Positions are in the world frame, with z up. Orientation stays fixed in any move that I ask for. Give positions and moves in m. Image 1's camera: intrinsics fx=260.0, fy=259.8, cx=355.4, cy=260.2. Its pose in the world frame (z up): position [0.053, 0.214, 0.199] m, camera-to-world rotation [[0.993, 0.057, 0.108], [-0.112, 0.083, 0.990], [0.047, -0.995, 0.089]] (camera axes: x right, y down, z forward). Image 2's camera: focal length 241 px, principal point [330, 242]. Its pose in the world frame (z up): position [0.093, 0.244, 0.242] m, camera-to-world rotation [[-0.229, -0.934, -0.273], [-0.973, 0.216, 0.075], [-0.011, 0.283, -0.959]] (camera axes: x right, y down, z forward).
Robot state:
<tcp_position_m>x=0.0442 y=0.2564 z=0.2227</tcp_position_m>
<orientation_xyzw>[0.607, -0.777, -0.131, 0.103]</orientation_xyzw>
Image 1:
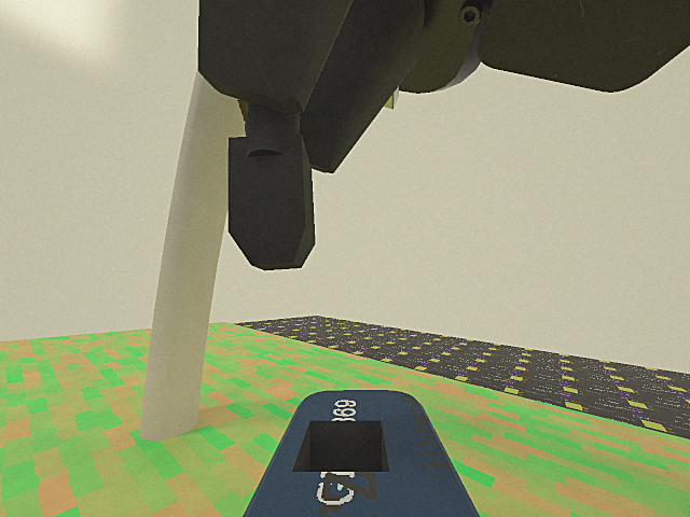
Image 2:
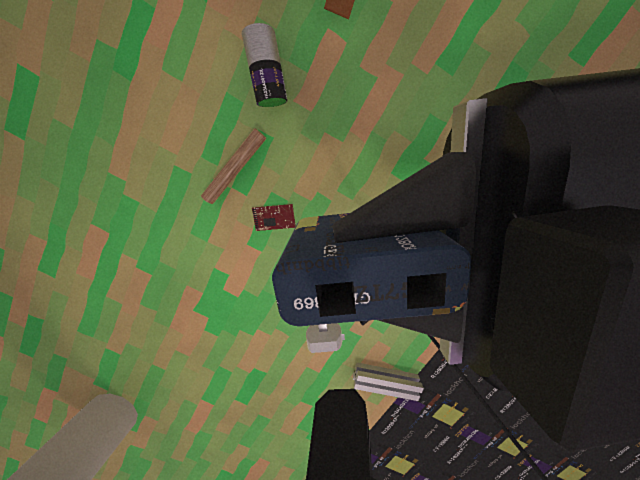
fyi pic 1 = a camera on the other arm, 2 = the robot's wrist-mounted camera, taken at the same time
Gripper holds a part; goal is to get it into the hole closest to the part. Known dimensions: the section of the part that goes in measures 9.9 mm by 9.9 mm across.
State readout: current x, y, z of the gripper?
x=0.0442 y=0.2564 z=0.2227
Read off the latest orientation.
[0.607, -0.777, -0.131, 0.103]
